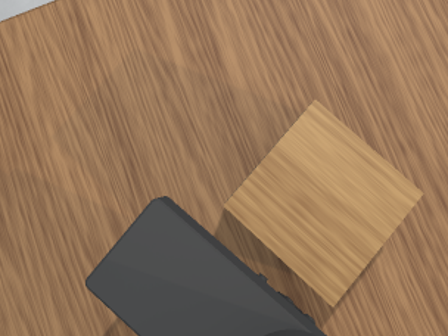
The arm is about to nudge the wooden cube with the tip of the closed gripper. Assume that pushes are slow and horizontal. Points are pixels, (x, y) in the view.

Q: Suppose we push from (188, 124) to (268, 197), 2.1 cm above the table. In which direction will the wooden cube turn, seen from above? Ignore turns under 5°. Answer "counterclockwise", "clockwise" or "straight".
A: counterclockwise
